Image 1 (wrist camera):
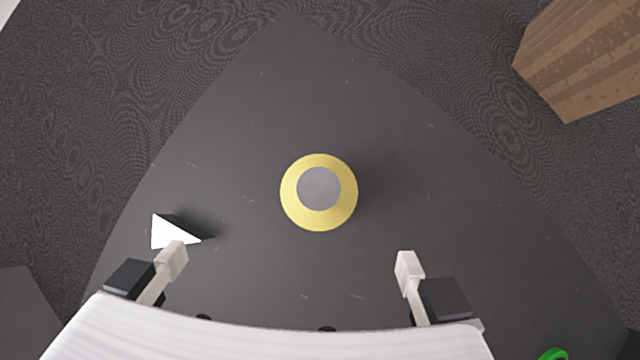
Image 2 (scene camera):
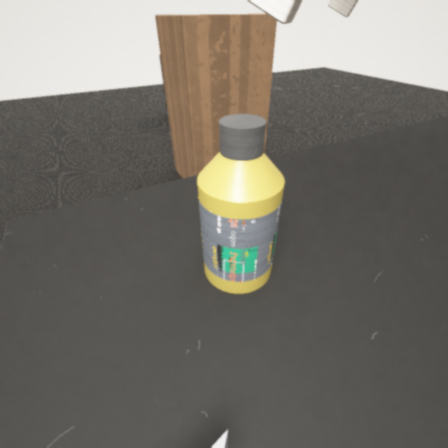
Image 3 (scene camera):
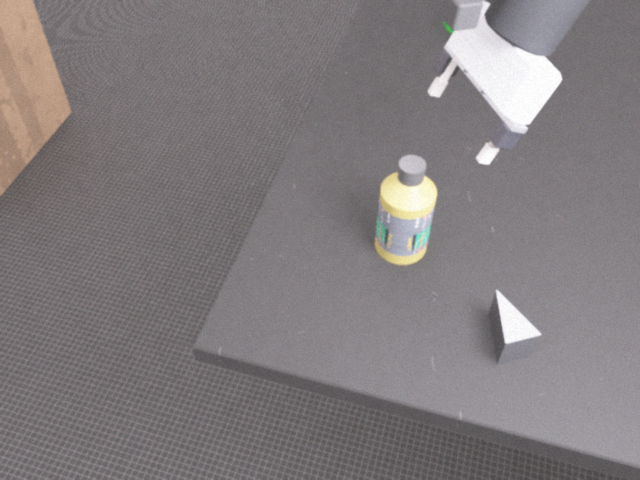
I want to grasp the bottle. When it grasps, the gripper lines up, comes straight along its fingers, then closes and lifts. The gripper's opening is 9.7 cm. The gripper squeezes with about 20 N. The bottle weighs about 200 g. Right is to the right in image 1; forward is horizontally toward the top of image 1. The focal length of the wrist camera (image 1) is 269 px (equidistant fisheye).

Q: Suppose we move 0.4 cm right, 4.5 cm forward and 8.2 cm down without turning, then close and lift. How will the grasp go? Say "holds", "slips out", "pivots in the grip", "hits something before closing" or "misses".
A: holds
